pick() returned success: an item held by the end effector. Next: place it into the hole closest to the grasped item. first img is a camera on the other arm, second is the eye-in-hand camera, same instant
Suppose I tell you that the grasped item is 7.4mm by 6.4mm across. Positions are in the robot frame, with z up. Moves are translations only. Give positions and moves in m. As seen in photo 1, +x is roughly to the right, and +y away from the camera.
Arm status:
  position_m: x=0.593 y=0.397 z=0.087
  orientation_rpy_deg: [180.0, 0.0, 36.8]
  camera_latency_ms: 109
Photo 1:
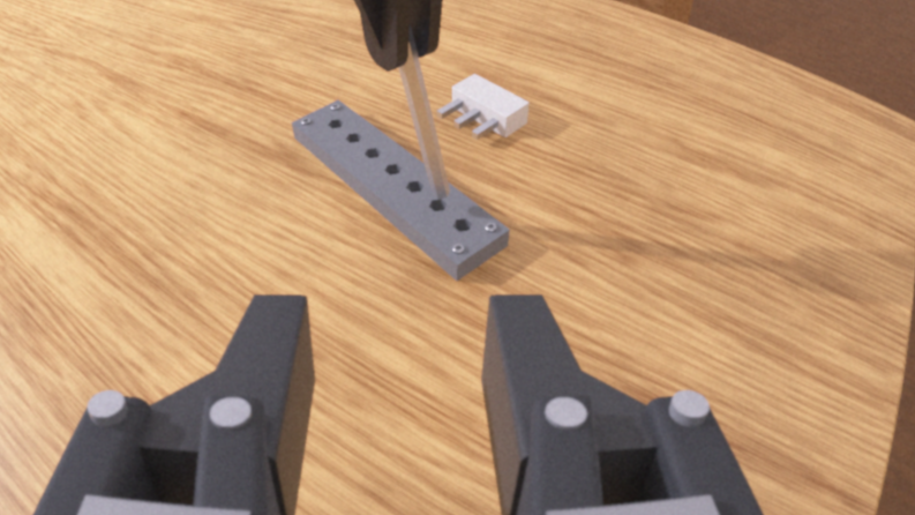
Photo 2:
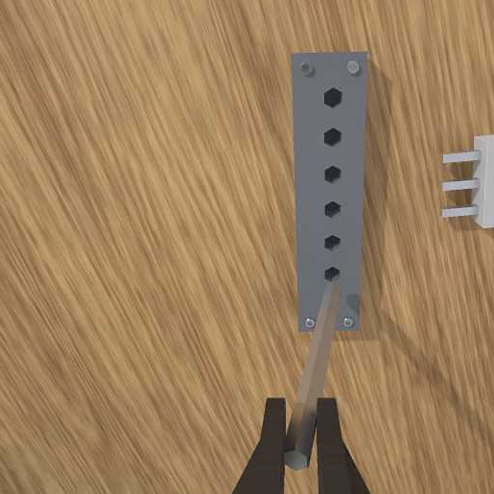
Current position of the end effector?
x=0.593 y=0.397 z=0.087
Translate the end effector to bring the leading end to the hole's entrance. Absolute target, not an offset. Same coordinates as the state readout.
x=0.592 y=0.399 z=0.079
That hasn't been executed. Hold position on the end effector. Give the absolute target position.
x=0.593 y=0.397 z=0.087
